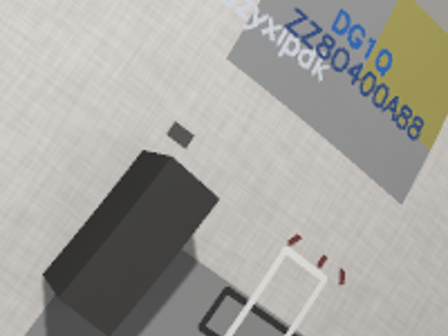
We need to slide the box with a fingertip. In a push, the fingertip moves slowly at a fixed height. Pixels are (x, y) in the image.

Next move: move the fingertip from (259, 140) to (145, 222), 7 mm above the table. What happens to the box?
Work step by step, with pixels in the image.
In the image, it goes mostly left.
The center of mass is at (127, 239). Projected to the push's height, it's at (120, 234).
The push's line passes through the center of mass.
Pushing left, through the center of mass, slides it with almost no turn.
Answer: It slides along with almost no turn.
